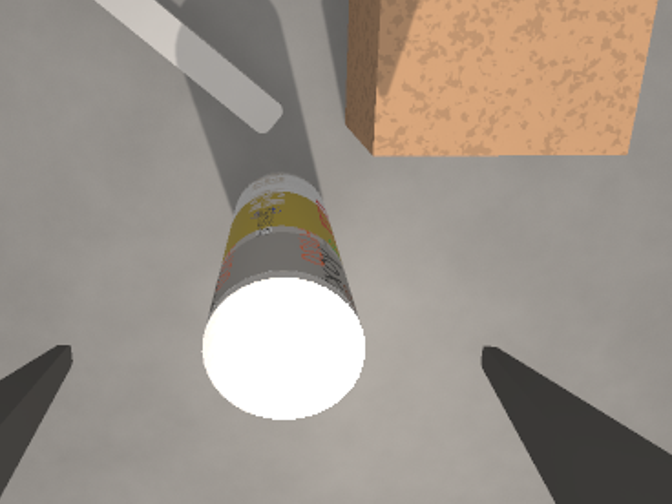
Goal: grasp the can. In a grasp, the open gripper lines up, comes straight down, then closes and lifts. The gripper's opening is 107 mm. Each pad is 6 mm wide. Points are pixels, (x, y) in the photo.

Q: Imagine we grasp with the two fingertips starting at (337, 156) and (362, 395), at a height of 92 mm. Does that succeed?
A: No.
